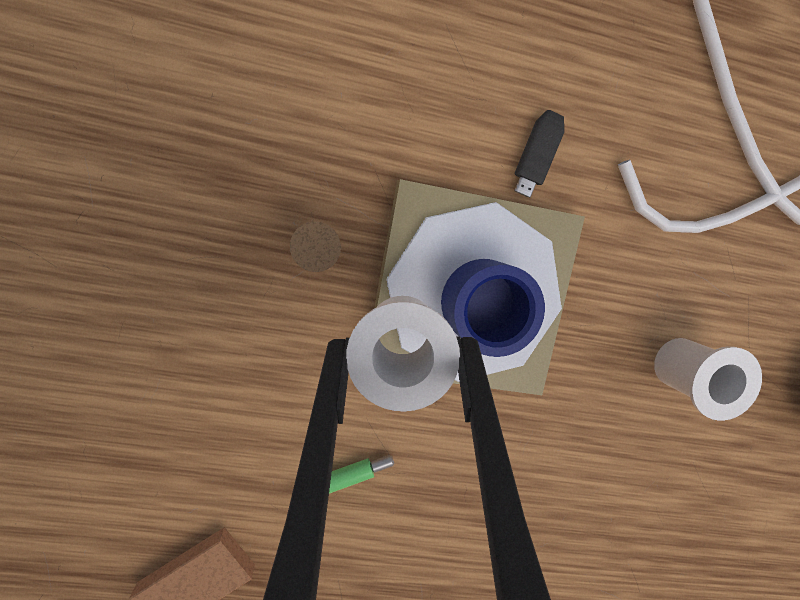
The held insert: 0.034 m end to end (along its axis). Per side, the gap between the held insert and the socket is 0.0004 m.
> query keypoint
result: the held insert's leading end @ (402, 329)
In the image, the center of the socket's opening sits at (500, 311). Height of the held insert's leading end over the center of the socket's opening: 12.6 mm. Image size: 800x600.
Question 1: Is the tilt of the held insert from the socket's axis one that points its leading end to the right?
Yes
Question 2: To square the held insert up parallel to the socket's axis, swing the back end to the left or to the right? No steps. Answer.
Right
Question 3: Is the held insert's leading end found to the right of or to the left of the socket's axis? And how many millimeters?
Left, 41.2 mm
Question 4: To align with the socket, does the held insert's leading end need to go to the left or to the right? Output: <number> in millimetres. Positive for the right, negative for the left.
+41.2
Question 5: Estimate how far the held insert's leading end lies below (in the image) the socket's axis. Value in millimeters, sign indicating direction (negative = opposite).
+2.9
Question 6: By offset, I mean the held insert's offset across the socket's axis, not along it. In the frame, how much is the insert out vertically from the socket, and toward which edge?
2.9 mm, toward the bottom edge
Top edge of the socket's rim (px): (501, 279)
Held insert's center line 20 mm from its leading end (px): (402, 345)
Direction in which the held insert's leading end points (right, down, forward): [0.00, -0.20, 0.98]
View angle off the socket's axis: 22°
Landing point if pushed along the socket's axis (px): (398, 322)
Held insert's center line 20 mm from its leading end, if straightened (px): (411, 344)
